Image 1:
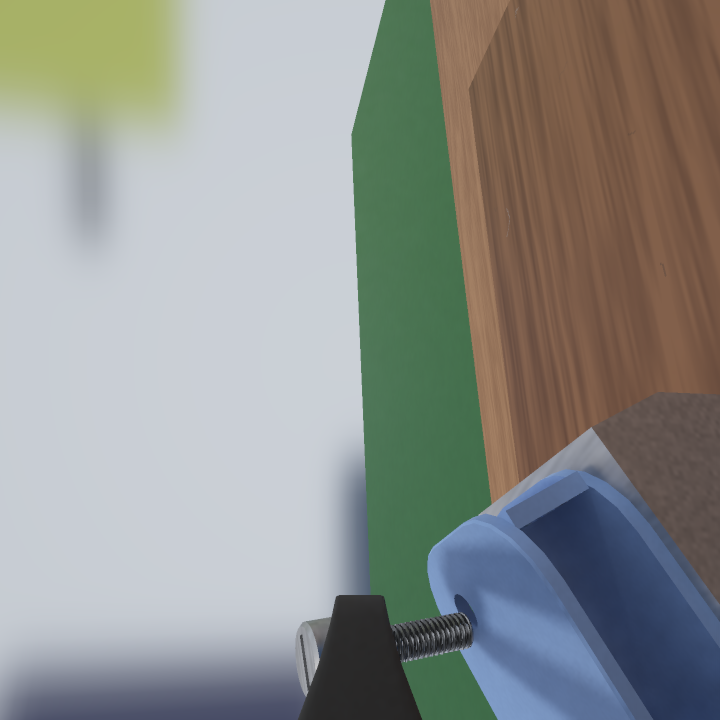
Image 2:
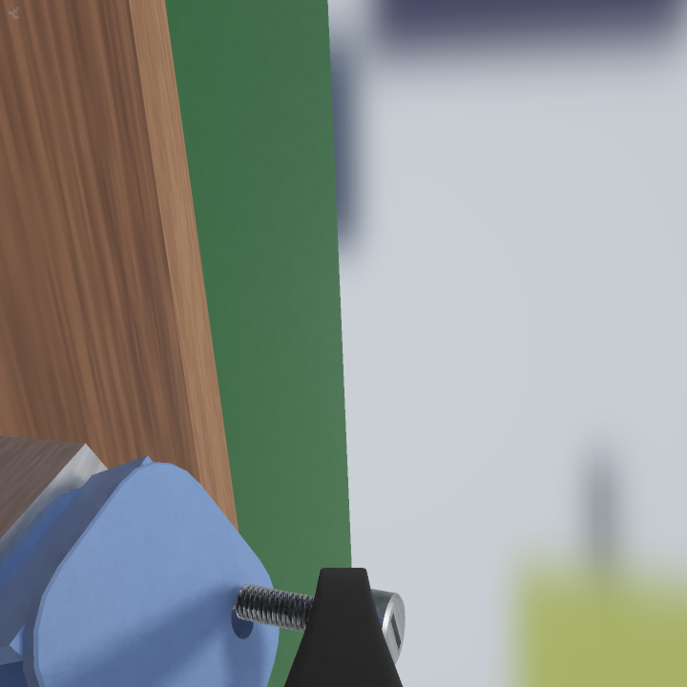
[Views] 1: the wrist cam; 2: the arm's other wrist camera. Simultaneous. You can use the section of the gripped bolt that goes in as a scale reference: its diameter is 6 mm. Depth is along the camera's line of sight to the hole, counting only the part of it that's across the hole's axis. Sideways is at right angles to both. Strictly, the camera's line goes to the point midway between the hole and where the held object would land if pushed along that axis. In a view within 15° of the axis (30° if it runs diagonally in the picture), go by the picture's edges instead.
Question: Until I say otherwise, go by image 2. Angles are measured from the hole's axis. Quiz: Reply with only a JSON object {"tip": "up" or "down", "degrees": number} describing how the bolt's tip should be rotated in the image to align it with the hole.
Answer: {"tip": "down", "degrees": 18}
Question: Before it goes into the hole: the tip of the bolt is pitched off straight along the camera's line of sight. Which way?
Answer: Toward the lens
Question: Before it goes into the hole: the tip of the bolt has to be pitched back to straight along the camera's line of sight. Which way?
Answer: Away from the lens
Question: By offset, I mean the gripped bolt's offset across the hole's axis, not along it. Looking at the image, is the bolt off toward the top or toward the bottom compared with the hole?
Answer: It's off toward the top of the image.
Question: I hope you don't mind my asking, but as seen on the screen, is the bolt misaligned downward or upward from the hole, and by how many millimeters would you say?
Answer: Upward, 3 mm
